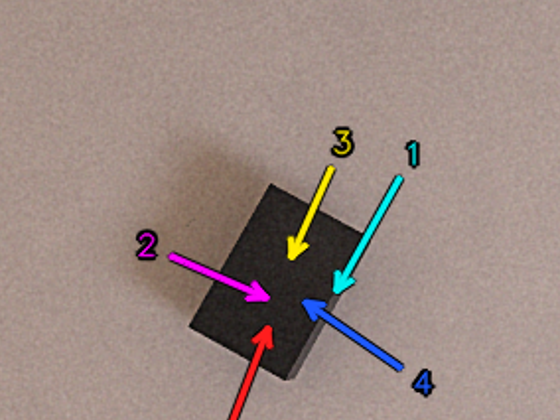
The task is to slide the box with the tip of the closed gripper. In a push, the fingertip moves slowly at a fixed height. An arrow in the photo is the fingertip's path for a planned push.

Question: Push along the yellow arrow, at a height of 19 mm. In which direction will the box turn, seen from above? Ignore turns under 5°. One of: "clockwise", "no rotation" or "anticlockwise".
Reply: no rotation
